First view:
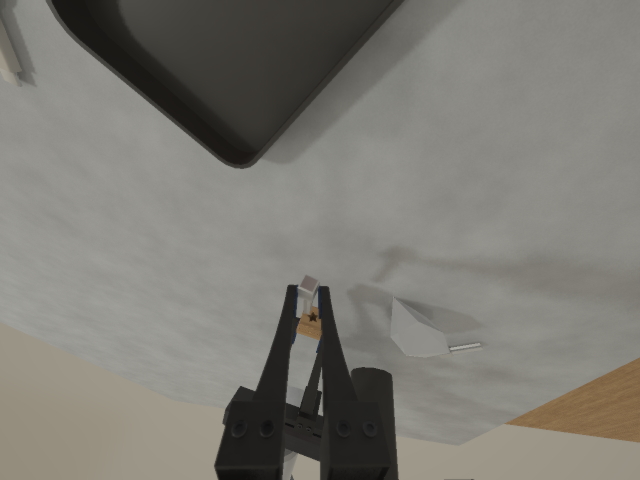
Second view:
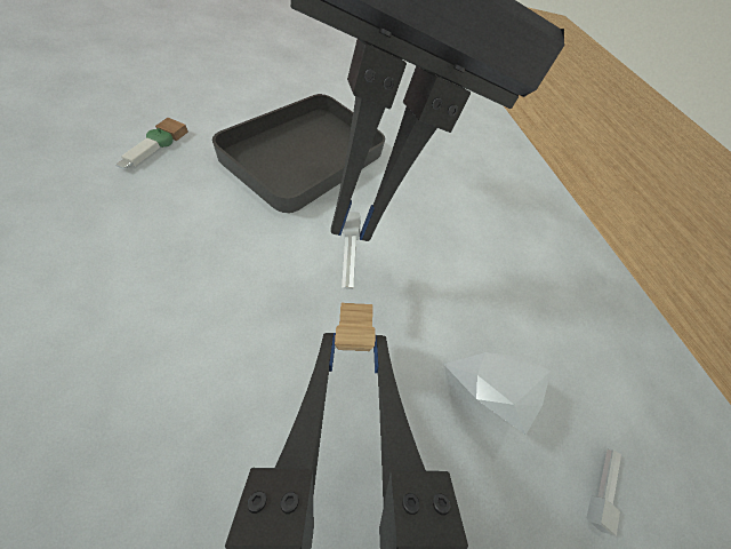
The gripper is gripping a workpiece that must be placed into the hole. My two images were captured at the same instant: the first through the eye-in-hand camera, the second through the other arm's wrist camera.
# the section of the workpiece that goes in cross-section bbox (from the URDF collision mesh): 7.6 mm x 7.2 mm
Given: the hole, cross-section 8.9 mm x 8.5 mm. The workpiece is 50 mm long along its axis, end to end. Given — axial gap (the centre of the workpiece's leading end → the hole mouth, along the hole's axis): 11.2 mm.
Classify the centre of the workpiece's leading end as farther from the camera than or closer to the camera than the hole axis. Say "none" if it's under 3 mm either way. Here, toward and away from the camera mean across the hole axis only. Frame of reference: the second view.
none

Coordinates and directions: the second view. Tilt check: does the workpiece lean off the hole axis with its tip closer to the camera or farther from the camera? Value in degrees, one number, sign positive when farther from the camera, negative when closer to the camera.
1

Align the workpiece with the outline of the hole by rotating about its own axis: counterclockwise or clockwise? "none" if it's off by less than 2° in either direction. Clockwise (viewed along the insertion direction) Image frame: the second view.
Counterclockwise
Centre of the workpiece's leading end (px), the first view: [306, 310]
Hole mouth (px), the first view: [313, 317]
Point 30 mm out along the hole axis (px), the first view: [315, 303]
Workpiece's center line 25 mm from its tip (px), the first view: [307, 298]
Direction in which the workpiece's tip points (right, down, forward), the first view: [-0.08, 0.56, 0.83]
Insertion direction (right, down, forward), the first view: [-0.09, 0.57, 0.82]
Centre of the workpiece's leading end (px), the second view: [348, 288]
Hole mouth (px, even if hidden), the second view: [356, 307]
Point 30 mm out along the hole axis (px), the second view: [359, 260]
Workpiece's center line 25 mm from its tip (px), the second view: [350, 250]
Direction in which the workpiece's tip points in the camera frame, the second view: [-0.03, 0.94, -0.34]
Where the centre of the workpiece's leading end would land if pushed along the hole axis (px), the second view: [347, 306]
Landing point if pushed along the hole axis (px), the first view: [306, 315]
